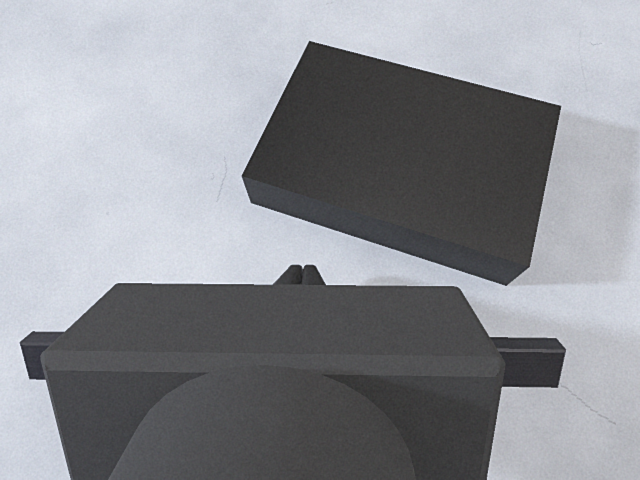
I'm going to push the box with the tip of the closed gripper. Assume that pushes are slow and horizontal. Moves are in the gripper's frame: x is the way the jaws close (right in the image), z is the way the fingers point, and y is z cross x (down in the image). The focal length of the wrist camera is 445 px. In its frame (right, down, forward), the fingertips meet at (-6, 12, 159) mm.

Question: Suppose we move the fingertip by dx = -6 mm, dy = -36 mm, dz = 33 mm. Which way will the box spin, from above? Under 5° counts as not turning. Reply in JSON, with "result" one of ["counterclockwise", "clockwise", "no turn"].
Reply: {"result": "clockwise"}

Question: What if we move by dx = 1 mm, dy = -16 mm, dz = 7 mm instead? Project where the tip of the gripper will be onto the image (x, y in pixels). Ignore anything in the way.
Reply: (305, 224)

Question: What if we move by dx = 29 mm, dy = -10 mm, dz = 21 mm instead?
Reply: (381, 229)

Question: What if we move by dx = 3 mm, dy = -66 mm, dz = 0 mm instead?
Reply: (311, 74)

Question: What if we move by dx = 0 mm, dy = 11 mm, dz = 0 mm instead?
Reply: (303, 300)

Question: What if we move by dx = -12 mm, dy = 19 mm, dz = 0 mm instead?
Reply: (271, 319)

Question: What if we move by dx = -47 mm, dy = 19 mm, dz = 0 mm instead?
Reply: (178, 318)
